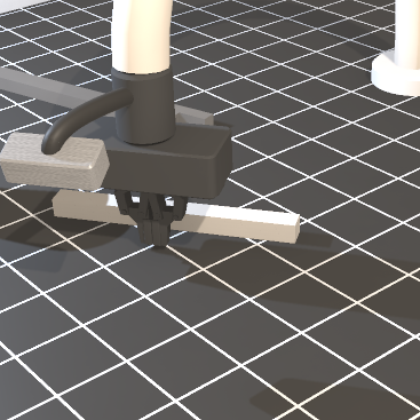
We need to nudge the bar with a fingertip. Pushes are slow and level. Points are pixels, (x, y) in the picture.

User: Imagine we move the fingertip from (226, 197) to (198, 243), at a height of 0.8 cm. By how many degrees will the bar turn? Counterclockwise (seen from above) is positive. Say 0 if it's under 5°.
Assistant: -28

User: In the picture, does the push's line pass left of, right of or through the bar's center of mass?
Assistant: Right of it
